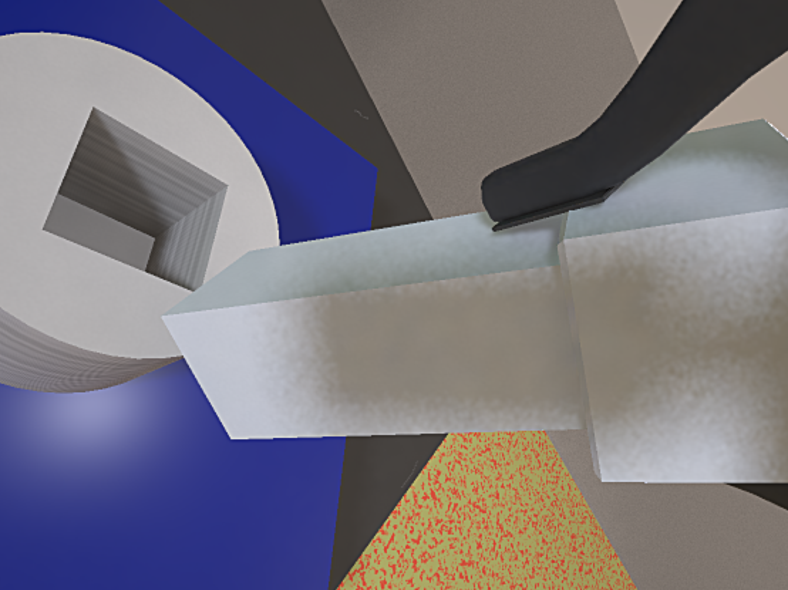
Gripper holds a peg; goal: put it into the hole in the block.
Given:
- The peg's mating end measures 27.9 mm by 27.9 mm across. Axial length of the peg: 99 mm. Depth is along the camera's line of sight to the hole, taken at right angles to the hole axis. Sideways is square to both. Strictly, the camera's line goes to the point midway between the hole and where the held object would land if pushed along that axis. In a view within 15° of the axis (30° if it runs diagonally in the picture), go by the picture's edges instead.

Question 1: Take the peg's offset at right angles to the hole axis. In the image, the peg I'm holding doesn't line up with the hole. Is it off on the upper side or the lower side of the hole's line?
lower

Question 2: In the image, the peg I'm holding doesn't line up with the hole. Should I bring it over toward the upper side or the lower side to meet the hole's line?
upper

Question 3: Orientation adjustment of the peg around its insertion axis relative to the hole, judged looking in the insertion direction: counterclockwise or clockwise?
counterclockwise

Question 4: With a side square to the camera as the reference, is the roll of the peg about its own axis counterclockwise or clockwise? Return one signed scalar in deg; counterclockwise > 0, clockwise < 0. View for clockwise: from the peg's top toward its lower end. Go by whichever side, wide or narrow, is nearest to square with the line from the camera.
28

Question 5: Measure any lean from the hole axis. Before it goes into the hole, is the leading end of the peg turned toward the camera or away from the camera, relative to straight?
toward

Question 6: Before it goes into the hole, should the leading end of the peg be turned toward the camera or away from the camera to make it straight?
away

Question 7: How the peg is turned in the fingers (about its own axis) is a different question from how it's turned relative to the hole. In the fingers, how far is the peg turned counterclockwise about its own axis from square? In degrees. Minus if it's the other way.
1

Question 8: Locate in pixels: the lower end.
(240, 341)

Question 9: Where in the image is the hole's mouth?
(148, 204)

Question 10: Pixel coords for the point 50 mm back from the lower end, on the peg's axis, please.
(474, 317)

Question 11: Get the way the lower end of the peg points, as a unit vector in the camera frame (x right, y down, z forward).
[-0.94, 0.09, 0.33]

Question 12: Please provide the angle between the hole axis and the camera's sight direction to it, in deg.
35°

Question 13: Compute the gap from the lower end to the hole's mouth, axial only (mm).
8.5 mm

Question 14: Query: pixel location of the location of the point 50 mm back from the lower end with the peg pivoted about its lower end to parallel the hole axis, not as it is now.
(424, 266)

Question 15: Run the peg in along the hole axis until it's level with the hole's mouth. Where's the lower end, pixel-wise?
(218, 350)
